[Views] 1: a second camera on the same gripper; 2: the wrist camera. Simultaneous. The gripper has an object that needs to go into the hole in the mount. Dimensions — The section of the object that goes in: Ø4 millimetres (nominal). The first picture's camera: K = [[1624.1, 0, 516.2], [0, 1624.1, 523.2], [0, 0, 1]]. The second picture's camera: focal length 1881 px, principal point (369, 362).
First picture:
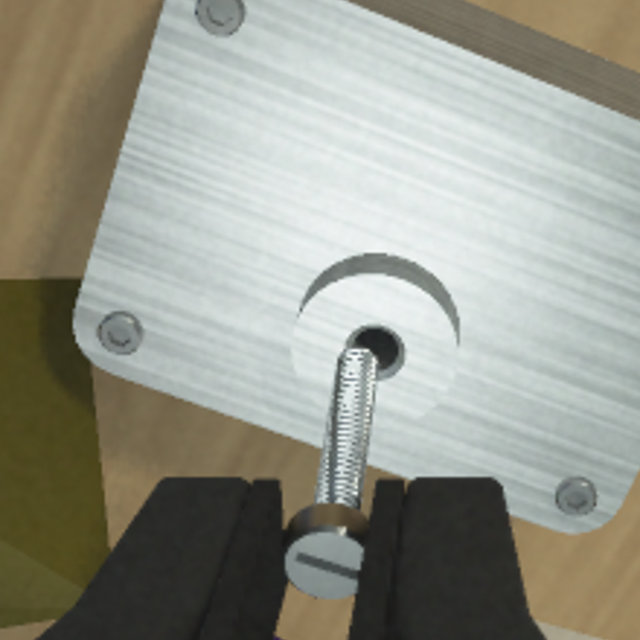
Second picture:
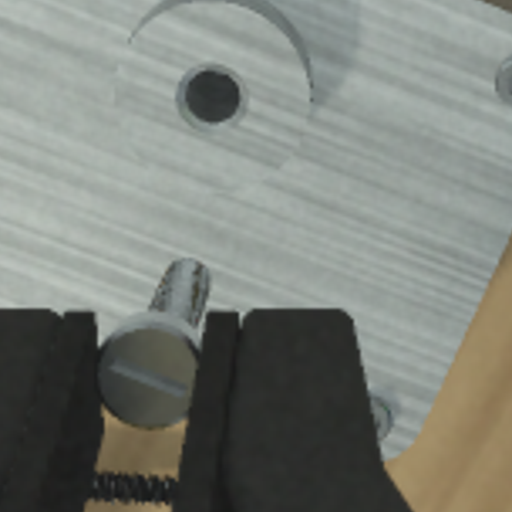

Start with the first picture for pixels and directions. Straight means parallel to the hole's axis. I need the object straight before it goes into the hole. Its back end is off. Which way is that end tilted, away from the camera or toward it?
Away from the camera.
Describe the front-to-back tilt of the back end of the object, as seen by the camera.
Leaning away from the camera
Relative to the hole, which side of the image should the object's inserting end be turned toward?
Right
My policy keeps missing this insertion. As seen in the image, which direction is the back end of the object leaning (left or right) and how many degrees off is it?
Right, 1.5 degrees
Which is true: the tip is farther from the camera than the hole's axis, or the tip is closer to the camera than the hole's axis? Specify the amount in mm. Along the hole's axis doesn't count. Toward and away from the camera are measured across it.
Closer, 8.9 mm
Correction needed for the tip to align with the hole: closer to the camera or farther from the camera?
Farther
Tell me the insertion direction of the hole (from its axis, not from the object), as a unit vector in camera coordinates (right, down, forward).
[0.00, -0.50, 0.87]
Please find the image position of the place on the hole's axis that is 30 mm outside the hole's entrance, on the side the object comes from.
(350, 487)
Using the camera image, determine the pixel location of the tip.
(358, 363)
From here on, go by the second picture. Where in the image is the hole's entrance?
(212, 98)
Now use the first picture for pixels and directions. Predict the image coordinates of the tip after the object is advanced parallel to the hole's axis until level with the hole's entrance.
(376, 273)
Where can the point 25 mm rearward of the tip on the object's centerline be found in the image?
(333, 531)
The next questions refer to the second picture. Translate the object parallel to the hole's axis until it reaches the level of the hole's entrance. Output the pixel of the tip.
(209, 193)
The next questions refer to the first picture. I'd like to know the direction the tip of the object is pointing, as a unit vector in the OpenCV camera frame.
[0.00, -0.62, 0.78]
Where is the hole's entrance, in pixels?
(374, 352)
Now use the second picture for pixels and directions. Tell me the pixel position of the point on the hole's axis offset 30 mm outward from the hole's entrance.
(181, 204)
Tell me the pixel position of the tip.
(188, 280)
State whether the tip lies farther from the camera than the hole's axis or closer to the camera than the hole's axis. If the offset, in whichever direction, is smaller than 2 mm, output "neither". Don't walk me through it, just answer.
Farther
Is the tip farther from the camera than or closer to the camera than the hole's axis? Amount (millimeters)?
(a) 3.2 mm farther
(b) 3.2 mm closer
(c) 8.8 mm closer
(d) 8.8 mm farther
d
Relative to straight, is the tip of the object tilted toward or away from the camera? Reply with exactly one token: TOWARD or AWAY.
AWAY
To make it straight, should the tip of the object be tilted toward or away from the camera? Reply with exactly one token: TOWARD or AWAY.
TOWARD
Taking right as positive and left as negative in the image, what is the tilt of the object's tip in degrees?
2.1°
